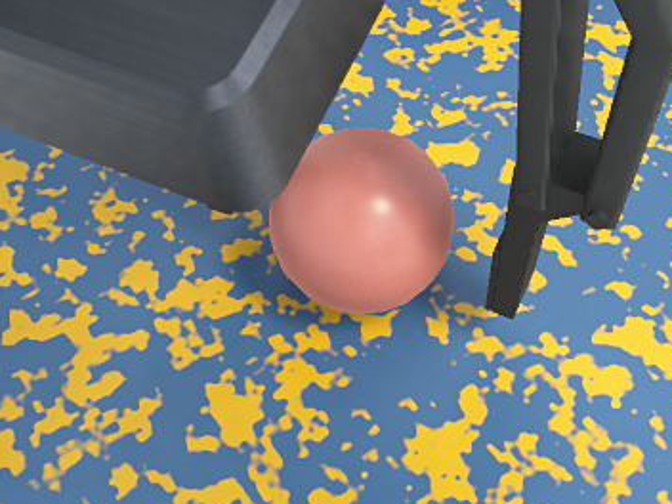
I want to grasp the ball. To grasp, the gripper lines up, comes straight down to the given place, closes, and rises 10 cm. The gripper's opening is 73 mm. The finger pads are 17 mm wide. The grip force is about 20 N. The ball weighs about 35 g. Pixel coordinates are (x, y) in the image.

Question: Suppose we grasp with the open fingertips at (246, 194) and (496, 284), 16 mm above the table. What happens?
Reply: It's held firmly, and lifts cleanly.
